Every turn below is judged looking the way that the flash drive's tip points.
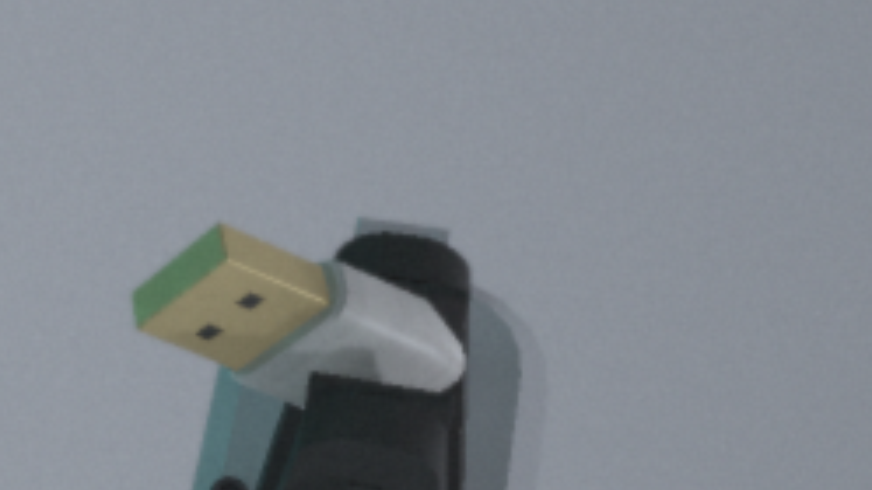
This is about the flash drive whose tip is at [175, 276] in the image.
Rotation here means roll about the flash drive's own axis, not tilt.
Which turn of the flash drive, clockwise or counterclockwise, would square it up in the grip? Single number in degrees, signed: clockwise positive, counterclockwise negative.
-17
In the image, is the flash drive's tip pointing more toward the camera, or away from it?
toward
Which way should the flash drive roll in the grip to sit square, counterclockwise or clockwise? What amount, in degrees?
17° counterclockwise
